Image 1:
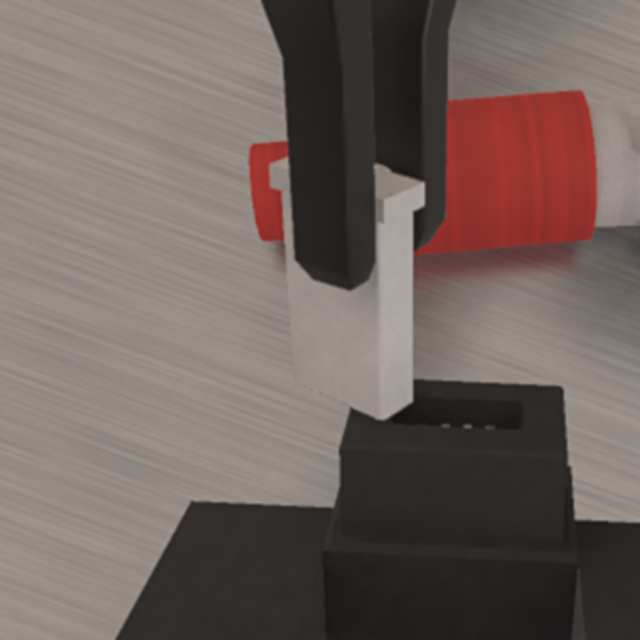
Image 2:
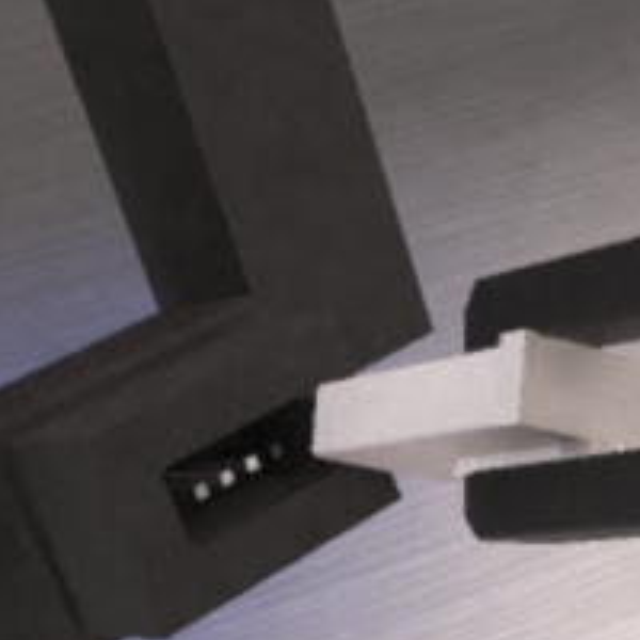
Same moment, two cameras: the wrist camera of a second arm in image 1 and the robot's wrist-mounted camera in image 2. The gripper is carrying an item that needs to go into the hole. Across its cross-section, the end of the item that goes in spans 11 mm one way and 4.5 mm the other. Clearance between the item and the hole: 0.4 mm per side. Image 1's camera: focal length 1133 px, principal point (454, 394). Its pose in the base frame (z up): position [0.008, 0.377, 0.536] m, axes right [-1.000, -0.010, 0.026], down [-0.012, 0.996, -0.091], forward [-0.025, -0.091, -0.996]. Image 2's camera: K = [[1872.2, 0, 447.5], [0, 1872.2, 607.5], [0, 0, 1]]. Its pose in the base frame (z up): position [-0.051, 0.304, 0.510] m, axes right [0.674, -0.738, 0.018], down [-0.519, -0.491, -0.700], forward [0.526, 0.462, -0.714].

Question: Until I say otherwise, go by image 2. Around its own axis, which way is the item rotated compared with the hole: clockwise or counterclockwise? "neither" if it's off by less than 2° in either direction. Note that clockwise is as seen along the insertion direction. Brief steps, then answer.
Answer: Across its tip, its midline runs from (381, 470) to (387, 400)
Matched to the hole, that would run from (398, 467) to (371, 402)
So it's rolled about 34° clockwise
=> clockwise

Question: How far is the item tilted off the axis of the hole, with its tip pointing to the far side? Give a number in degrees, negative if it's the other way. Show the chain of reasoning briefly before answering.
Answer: If it were straight, the item would be seen about 37° from end-on
It's seen about 36° from end-on
Its rear end leans 37 - 36 = 1° to the near side, so its tip points to the far side
=> 1

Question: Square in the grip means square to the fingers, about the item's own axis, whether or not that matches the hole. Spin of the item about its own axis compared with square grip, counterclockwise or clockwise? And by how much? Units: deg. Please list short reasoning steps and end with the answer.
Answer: Across its tip, its midline runs from (381, 470) to (387, 400)
Square in the fingers, that would run from (384, 470) to (384, 400)
So it's rolled about 6° clockwise
=> 6° clockwise

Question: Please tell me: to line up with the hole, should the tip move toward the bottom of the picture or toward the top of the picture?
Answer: down

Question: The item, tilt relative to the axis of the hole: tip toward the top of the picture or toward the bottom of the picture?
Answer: down

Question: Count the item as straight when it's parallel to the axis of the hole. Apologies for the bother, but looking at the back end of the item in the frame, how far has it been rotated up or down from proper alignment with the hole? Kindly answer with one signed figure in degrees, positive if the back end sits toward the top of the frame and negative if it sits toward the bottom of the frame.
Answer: +3°

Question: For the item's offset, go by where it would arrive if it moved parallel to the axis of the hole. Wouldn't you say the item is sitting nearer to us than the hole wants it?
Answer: No
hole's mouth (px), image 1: (457, 412)
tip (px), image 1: (352, 392)
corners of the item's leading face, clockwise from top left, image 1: (291, 383), (325, 364), (414, 402), (382, 423)
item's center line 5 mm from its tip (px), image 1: (351, 344)
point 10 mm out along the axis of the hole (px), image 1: (460, 310)
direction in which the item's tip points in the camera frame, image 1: [-0.02, 0.85, 0.52]
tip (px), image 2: (384, 435)
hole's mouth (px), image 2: (253, 469)
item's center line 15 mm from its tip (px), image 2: (537, 410)
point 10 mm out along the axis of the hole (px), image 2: (350, 463)
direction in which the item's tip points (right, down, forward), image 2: [-0.61, 0.02, 0.79]
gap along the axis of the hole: 0.4 mm
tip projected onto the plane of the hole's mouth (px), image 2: (381, 435)
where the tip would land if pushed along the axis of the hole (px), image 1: (352, 396)

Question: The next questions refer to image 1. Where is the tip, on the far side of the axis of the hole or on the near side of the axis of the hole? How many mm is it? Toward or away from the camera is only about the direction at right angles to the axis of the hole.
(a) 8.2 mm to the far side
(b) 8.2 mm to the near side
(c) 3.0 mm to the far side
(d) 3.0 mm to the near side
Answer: c
